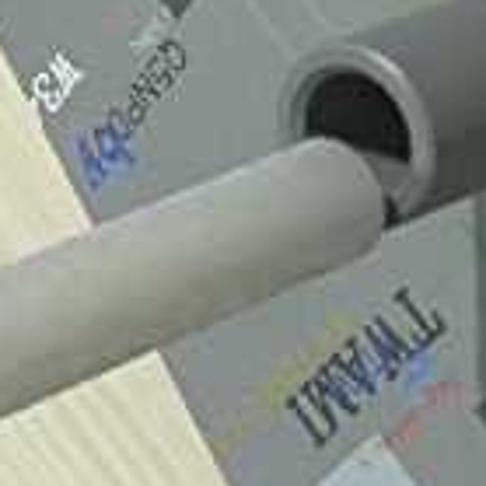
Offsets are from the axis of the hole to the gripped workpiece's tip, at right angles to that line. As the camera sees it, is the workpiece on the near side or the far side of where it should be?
the far side
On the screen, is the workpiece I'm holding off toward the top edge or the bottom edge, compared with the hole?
bottom
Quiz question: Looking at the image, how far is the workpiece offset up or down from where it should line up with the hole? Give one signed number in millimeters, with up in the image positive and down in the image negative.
-4 mm
